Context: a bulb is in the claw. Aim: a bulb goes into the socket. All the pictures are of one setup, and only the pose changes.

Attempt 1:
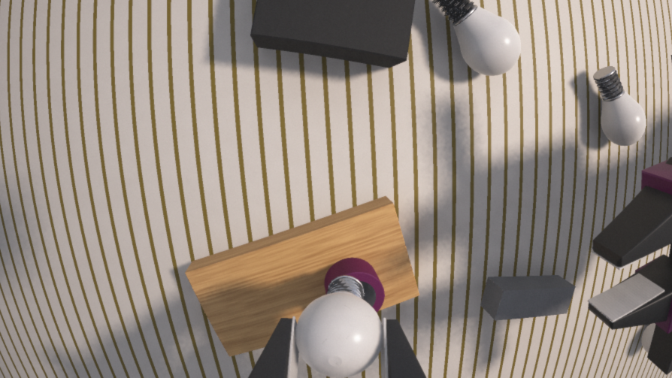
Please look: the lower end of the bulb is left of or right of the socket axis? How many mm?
left, 3 mm
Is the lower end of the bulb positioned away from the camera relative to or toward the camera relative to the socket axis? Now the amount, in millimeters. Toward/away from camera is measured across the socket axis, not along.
toward, 5 mm
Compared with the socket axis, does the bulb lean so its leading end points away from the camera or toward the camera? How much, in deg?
away, 3 deg
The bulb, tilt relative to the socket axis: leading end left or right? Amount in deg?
right, 11 deg
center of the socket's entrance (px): (356, 298)

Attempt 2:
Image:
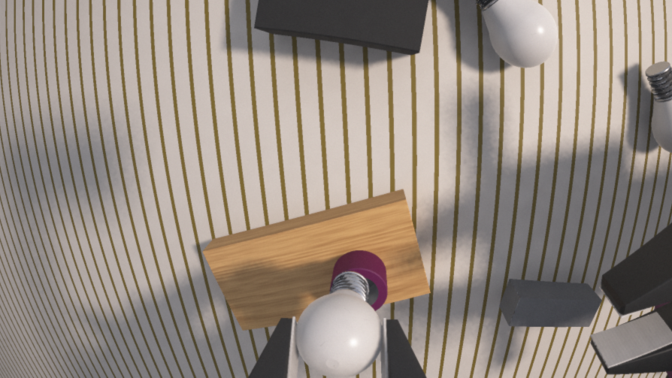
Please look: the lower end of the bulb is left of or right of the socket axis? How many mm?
left, 3 mm
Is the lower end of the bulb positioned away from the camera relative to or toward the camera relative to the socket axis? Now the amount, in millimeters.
toward, 5 mm
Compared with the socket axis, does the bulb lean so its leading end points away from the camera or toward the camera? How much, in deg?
away, 2 deg
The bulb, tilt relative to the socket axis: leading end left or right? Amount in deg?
right, 4 deg
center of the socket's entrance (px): (358, 293)
